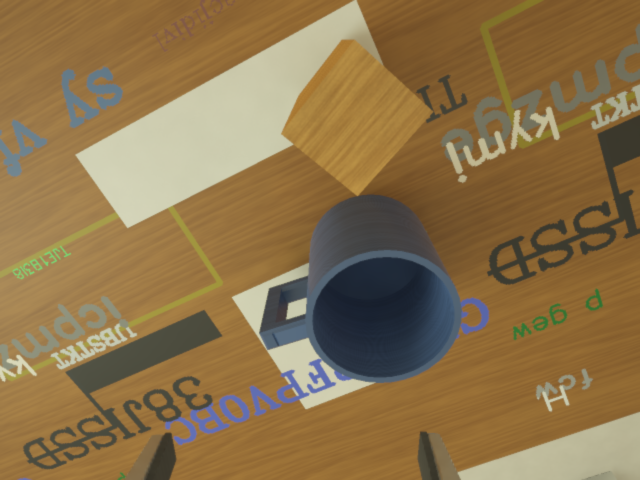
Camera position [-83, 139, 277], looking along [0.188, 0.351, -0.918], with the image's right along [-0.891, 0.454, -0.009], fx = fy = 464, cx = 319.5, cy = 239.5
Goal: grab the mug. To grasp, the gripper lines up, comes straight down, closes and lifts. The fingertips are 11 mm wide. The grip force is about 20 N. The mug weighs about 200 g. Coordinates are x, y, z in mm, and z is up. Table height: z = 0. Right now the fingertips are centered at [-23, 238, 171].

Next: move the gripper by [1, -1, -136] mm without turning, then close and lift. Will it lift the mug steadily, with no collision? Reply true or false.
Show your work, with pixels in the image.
Open fingertips: [241, 255] and [372, 254]
Their height above the table: 35 mm
Way in: clear.
The fingers overlap it by 48 mm from their tips.
Width at the pads: 7 mm
Once gripped, the pads press on it about 5° from head-on.
Weight: about 200 g
Center of mass: [363, 278], 32 mm horizontally from the middle of where it's gripped
The pads can hold that.
Answer: true
